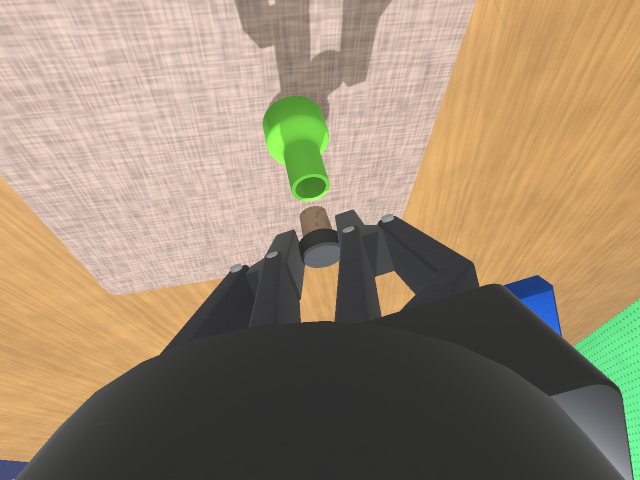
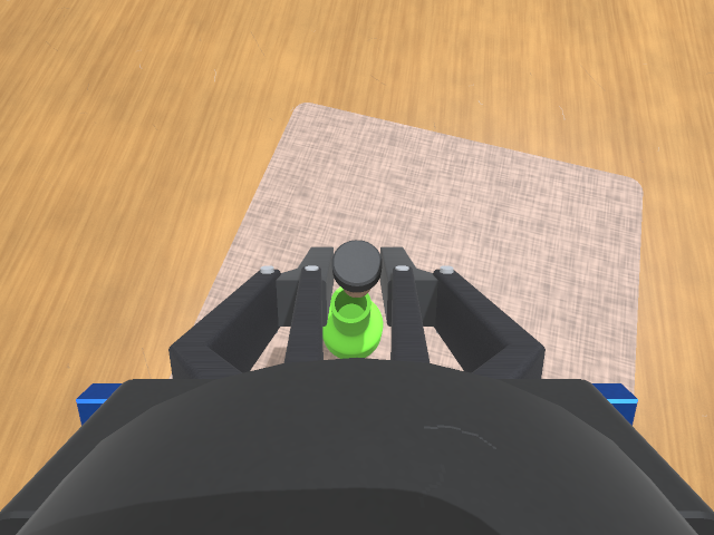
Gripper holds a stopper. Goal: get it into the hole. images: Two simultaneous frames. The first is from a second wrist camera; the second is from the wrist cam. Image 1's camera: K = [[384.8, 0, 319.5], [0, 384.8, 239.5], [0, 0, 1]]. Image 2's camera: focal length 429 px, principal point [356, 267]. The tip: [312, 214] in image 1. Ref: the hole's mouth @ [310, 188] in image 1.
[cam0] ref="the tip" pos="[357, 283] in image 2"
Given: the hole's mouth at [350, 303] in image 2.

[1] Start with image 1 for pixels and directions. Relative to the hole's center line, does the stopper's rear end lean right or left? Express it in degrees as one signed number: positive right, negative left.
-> 0
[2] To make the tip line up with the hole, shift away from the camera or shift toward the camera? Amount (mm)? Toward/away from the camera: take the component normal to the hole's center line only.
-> toward, 5 mm
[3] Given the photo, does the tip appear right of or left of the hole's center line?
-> left
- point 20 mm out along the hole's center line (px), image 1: [319, 218]
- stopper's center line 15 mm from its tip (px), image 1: [319, 239]
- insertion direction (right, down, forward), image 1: [-0.21, -0.81, 0.55]
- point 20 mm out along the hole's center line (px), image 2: [350, 288]
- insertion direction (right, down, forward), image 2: [0.00, 0.40, 0.92]
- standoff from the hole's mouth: 13 mm
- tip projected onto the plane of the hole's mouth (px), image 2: [357, 293]
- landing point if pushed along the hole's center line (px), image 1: [308, 196]
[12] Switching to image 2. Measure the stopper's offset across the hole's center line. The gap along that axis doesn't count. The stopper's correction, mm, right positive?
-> -3 mm
